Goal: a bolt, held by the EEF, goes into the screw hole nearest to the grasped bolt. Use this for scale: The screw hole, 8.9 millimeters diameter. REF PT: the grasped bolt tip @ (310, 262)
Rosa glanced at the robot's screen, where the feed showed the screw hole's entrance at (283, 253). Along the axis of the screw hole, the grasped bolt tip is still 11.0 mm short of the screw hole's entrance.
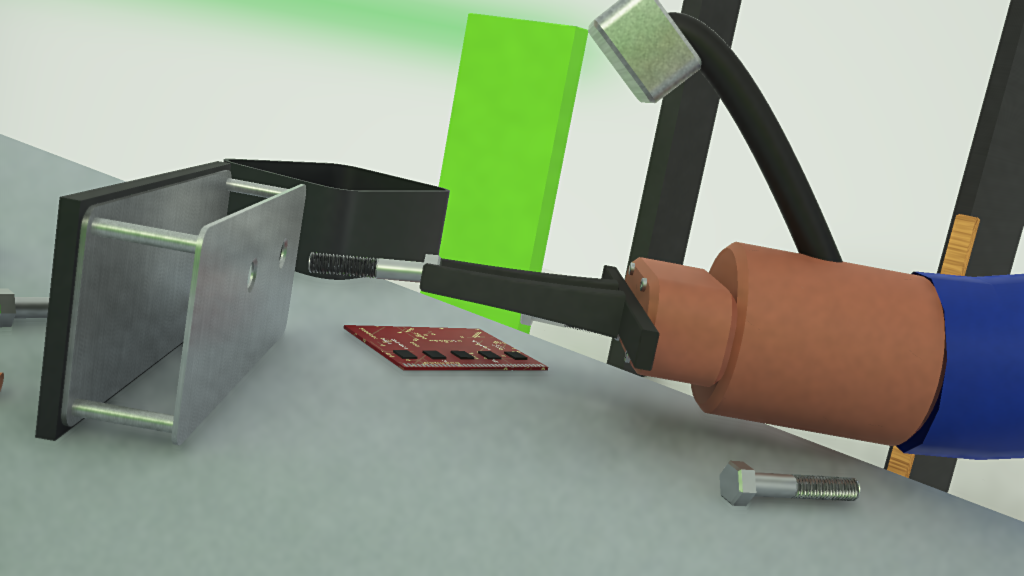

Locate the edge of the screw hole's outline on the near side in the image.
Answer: (281, 252)

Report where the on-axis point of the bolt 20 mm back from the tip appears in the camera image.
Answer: (363, 267)

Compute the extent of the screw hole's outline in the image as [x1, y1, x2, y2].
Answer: [280, 241, 286, 264]

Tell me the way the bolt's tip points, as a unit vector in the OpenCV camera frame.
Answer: [-1.00, -0.09, 0.01]

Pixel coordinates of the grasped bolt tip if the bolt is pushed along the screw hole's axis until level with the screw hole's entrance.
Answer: (282, 257)

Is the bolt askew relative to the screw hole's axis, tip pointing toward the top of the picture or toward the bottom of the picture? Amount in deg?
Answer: down, 5 deg

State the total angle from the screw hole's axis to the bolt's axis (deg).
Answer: 6 deg

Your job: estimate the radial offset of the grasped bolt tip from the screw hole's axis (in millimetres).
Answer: 2.0 mm
